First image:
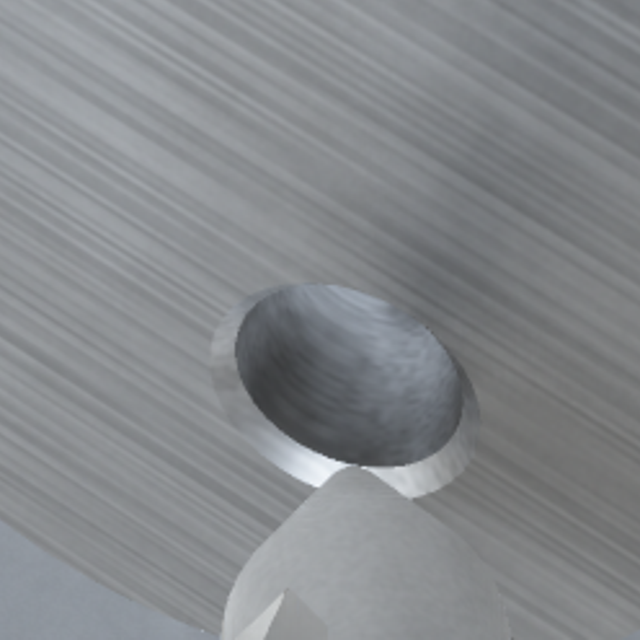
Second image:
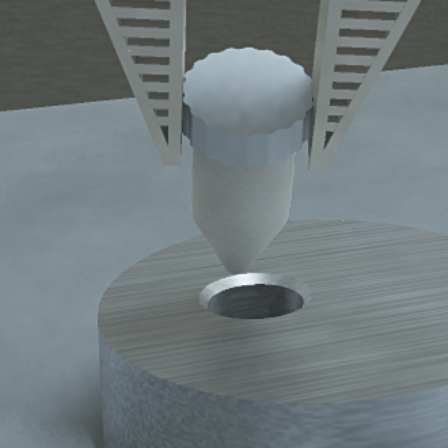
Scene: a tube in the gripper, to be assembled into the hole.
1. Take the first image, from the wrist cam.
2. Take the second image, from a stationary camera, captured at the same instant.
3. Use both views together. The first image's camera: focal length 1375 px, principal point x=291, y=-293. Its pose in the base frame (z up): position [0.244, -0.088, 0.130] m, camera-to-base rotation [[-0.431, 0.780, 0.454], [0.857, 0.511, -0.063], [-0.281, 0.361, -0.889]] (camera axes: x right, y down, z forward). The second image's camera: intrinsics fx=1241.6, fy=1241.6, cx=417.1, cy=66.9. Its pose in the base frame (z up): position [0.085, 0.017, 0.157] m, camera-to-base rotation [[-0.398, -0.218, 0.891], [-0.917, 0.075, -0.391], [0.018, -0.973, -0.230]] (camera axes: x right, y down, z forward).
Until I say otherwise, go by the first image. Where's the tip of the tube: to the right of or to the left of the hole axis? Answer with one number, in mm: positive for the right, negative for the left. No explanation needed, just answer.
3.7

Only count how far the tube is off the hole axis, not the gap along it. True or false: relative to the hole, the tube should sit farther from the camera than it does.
False

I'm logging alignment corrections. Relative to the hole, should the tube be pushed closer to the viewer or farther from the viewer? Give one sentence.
It should be pushed closer to the viewer.

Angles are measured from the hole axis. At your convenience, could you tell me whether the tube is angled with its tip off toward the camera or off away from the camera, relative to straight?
Away

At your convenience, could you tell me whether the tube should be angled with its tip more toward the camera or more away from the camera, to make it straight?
Toward
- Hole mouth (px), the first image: x=341, y=394
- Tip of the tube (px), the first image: x=353, y=496
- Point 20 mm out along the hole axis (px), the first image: x=281, y=589
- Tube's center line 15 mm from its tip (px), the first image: x=361, y=603
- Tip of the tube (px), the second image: x=236, y=265
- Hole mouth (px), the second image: x=255, y=295
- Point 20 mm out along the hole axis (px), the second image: x=254, y=216
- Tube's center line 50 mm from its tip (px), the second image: x=247, y=109
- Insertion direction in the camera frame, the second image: [-0.02, 0.97, 0.23]
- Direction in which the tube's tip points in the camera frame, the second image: [-0.14, 0.76, 0.63]
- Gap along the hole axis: 7.7 mm
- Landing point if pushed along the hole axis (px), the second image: x=237, y=295
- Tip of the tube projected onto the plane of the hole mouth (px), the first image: x=372, y=426

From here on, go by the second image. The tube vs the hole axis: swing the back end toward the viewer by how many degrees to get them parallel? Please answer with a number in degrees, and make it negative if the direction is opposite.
-27
